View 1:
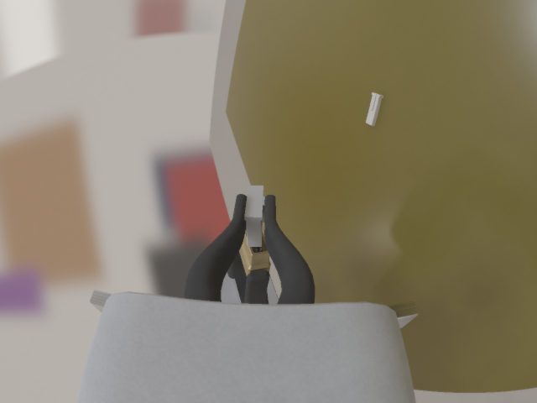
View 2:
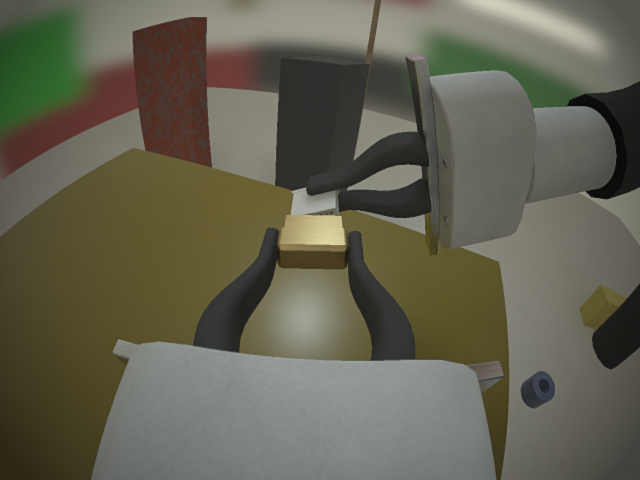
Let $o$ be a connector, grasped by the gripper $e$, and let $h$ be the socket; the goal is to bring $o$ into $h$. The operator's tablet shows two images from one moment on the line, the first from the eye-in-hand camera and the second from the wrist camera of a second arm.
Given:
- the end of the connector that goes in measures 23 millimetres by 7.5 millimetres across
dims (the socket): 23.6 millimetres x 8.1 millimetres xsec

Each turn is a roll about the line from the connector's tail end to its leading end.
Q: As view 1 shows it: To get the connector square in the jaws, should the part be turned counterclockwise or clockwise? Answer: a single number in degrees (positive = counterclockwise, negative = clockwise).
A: 0
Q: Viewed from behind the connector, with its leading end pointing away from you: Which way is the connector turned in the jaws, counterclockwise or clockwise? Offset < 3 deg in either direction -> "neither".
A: neither
